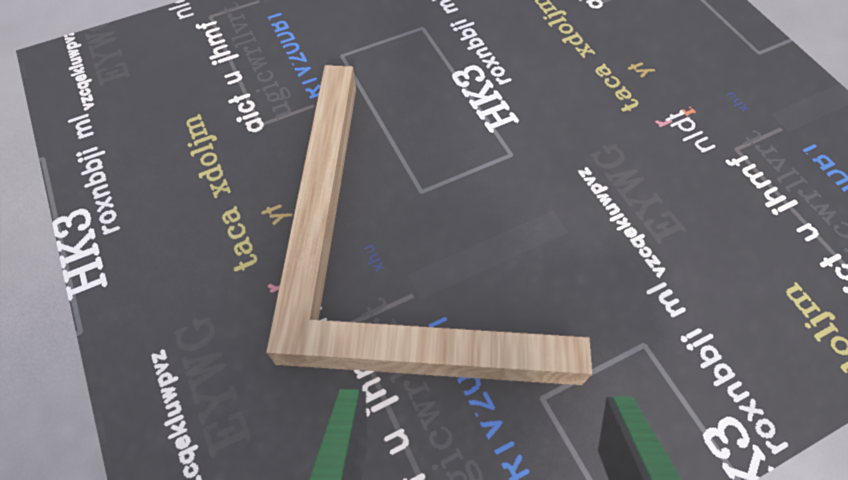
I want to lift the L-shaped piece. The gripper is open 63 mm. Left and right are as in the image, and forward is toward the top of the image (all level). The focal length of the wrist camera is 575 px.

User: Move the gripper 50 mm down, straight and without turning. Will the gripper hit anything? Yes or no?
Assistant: No

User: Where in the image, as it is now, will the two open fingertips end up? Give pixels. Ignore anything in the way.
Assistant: (379, 447) and (562, 452)

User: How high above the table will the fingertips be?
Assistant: 19 mm

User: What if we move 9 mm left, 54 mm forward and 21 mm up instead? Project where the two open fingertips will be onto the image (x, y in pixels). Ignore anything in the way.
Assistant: (338, 207) and (562, 212)

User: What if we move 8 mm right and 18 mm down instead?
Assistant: (398, 430) and (611, 435)

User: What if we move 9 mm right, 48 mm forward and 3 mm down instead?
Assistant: (403, 263) and (605, 268)

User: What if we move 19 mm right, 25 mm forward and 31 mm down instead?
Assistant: (435, 361) and (622, 366)
